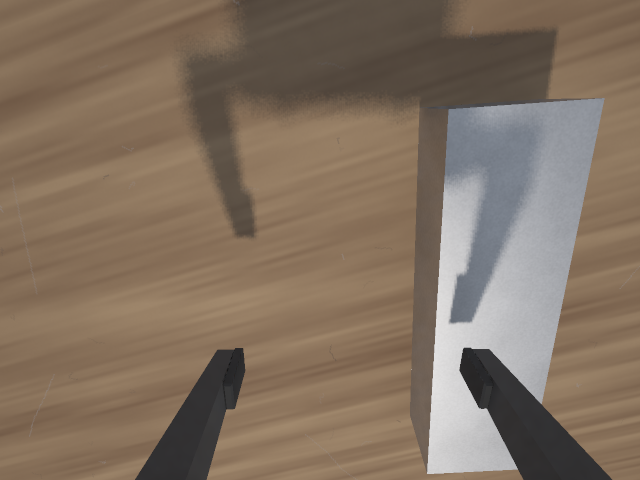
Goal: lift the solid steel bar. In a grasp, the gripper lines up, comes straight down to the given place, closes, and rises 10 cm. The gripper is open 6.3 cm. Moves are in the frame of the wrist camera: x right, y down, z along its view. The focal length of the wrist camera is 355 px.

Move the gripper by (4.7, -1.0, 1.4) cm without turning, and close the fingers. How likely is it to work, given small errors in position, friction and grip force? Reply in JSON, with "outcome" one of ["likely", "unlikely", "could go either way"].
{"outcome": "likely"}

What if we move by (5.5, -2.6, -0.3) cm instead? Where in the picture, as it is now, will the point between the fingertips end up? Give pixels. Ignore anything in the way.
(546, 271)

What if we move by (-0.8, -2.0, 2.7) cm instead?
(324, 280)

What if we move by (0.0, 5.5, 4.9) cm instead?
(342, 448)
